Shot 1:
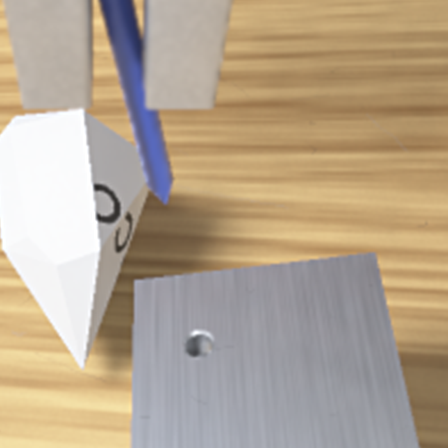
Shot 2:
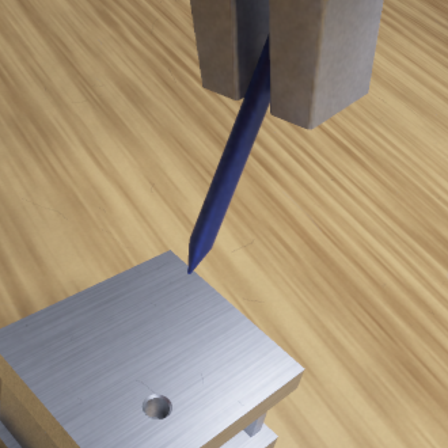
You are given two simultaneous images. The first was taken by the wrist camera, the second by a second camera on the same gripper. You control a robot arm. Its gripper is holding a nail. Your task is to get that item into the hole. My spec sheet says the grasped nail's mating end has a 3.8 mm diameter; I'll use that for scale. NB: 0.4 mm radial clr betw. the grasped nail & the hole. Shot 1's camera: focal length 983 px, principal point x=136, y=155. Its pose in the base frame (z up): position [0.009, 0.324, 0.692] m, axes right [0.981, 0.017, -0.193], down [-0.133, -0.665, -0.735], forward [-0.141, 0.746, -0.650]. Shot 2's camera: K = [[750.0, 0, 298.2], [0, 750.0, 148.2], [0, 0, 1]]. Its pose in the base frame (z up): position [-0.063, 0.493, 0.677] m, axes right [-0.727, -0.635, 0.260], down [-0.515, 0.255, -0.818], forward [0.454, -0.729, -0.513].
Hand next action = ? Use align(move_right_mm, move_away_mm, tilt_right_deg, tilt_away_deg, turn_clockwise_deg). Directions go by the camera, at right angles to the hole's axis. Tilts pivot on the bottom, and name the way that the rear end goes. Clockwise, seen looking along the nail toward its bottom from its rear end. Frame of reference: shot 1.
align(-0.3, -0.2, 0, 13, 0)

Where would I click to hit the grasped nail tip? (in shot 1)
x=165, y=201

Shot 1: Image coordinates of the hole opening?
x=198, y=343

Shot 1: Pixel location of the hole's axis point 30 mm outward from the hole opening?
x=166, y=215

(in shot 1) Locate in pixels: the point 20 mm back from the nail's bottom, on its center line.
x=144, y=116

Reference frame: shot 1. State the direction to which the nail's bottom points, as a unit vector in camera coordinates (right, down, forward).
[0.15, 0.57, 0.81]

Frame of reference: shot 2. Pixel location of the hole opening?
x=157, y=406

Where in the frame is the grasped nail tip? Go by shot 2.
x=189, y=273

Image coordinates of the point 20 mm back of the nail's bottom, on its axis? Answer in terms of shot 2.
x=232, y=162

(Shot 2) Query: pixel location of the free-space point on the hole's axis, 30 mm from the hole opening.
x=188, y=285

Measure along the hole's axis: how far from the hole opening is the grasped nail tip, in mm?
33 mm

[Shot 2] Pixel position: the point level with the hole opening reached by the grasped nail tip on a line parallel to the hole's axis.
x=155, y=406

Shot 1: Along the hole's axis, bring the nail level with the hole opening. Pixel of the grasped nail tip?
x=199, y=342
